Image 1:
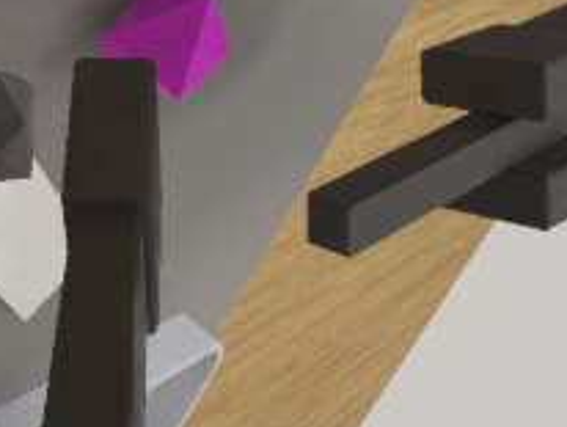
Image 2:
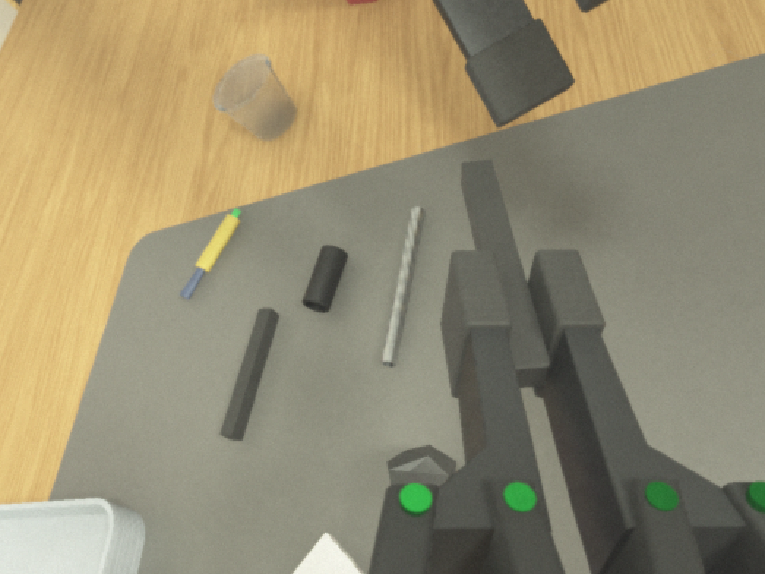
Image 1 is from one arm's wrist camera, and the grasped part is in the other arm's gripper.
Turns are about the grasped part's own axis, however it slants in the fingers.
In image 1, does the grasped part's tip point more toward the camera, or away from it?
Toward
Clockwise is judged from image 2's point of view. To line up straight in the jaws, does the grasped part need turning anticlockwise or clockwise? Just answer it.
Clockwise
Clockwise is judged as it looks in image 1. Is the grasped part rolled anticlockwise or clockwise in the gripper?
Clockwise
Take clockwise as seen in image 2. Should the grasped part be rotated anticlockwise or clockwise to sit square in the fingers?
Clockwise
